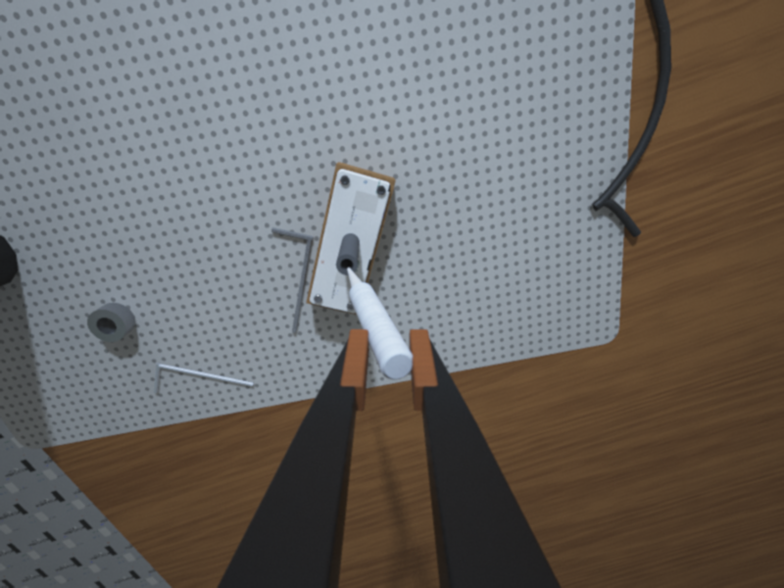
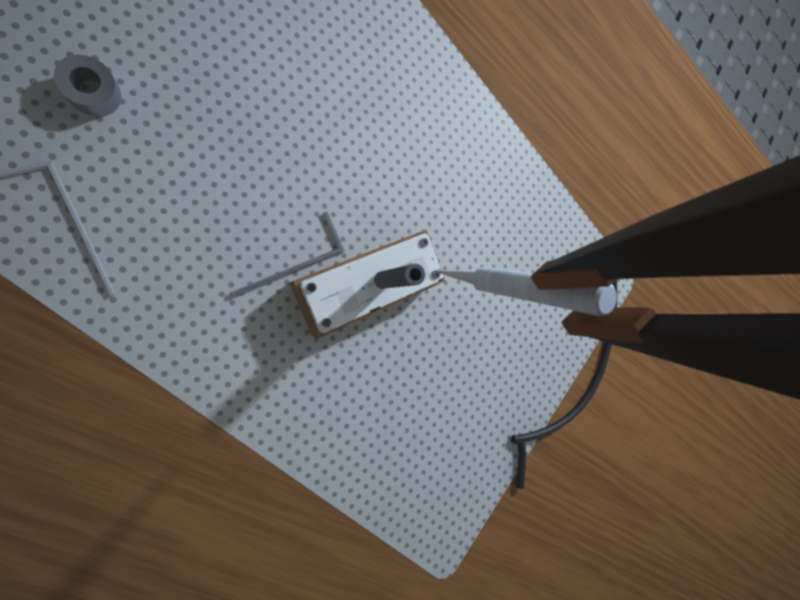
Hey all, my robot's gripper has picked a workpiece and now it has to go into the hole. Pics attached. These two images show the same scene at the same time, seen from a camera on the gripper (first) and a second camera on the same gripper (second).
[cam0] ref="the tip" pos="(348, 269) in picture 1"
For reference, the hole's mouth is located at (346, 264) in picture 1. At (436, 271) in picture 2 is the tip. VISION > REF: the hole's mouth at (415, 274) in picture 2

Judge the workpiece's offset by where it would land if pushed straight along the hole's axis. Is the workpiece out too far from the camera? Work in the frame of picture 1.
No
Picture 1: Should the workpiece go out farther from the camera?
Yes
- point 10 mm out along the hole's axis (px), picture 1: (345, 270)
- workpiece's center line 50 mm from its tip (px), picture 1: (369, 309)
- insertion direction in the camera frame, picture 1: [-0.05, -0.37, 0.93]
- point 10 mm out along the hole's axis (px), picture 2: (423, 273)
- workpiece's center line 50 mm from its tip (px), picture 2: (509, 283)
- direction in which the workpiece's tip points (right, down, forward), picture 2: [-0.47, -0.16, 0.87]
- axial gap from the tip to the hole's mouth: 17.5 mm
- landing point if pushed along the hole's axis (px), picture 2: (421, 273)
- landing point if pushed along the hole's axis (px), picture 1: (350, 259)
